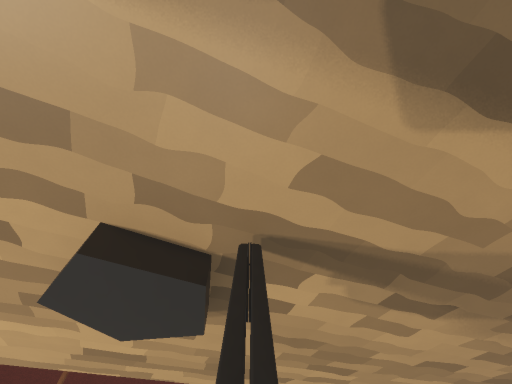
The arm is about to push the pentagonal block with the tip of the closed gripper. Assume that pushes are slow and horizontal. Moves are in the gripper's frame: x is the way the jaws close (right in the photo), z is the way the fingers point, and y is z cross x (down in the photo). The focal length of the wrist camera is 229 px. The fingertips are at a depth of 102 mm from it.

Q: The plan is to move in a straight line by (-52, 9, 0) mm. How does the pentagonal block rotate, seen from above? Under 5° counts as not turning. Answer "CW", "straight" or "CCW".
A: CCW
